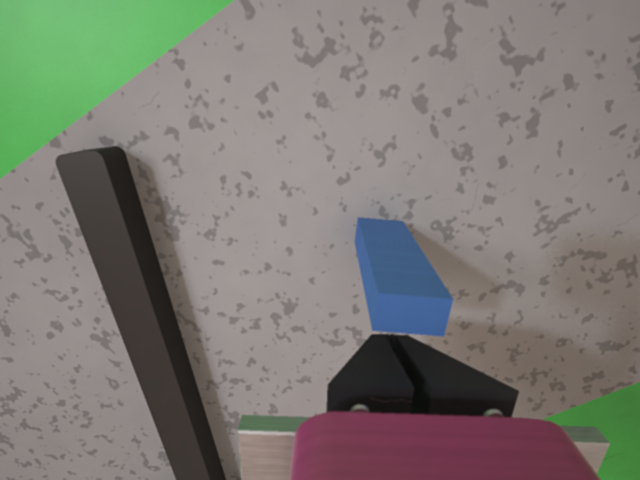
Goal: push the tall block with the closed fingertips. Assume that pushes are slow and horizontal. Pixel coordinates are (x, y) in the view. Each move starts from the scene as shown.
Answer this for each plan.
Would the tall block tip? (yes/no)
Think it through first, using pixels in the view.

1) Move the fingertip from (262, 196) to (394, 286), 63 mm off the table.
Center of mass: (391, 263)
The push is 63 mm up, and the edge of the base is 13 mm past the center of mass.
Tipping takes table friction over about 0.2, and most tables have more.
Answer: yes

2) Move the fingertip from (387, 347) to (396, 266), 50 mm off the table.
Center of mass: (391, 263)
The push is 50 mm up, and the edge of the base is 7 mm past the center of mass.
Tipping takes table friction over about 0.1, and most tables have more.
Answer: yes
